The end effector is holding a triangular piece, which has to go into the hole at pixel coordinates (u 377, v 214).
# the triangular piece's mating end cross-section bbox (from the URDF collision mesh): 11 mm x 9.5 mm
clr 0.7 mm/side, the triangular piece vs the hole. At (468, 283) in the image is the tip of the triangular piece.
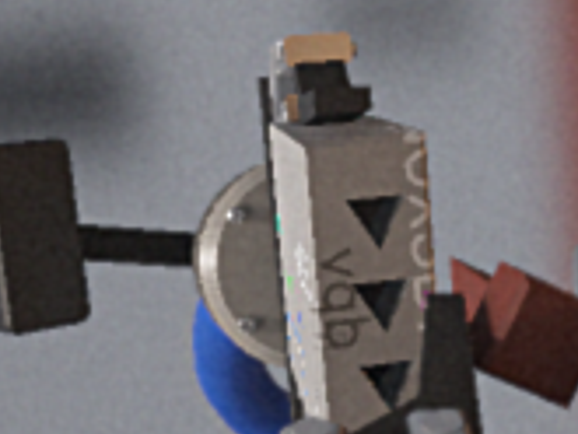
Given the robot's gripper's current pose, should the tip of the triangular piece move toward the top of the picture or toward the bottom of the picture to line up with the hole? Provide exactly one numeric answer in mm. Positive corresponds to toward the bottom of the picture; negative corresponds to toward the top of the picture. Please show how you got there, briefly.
Leading end at (468, 283), hole at (377, 214)
Gap along the axis ≈ 45.3 mm
Pushed straight in, it lands at (414, 241)
Its miss has a component of 28.3 px toward the bottom of the picture
Scale that way ≈ 4.61 px/mm
Offset = 28.3 / 4.61 = 6.1 mm
So: -6.1

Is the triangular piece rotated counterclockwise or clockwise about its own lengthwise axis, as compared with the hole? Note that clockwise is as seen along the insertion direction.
clockwise

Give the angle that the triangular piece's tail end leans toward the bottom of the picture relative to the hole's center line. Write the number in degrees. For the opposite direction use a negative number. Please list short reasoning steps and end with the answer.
Leading end at (468, 283)
30 mm back along its center line: (521, 324)
If it were straight, that would be at (521, 324)
The difference has a component of 0.0 px toward the bottom of the picture
At about 6.55 px/mm, that's 0.0 / 6.55 = 0.0 mm
Its tail end leans asin(0.0 / 30) = 0° that way
So: 0

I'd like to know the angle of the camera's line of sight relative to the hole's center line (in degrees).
13 degrees

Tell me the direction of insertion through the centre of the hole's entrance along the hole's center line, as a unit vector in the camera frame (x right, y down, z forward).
[-0.24, -0.12, 0.96]

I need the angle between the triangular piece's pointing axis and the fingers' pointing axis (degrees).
20 degrees
